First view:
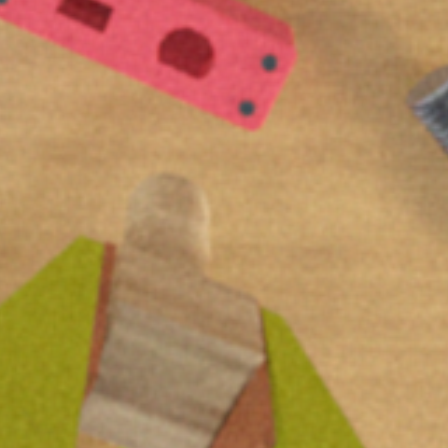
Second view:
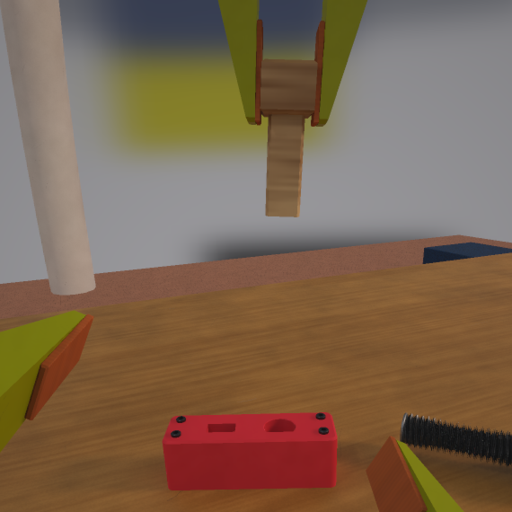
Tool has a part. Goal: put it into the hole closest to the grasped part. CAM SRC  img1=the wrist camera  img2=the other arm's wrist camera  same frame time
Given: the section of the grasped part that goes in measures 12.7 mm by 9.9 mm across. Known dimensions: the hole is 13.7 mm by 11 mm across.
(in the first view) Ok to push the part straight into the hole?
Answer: Not yet. Tilt the part's rear end 3 deg left, pivoting on its tip. Shift the part 3 mm left and 1 mm closer to the camera. Then guide it straight in.
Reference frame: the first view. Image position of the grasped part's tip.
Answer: (167, 210)
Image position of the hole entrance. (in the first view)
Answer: (185, 55)
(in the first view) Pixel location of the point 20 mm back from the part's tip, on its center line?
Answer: (164, 272)
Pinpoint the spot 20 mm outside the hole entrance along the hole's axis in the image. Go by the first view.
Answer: (179, 79)
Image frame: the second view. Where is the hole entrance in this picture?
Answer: (279, 426)
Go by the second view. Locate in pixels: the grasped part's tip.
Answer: (282, 215)
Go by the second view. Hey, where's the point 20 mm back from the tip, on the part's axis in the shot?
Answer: (284, 157)
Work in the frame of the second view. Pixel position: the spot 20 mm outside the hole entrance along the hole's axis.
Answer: (278, 385)
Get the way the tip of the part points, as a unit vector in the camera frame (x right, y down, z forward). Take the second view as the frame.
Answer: [-0.03, 0.93, 0.36]
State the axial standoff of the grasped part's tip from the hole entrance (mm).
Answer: 89
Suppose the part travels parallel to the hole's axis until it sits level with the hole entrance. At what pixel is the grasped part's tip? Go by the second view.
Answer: (286, 426)
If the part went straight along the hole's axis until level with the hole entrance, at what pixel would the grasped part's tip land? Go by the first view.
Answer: (196, 60)
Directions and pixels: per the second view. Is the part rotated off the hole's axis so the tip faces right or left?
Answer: Left
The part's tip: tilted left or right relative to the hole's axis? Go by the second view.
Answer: Left
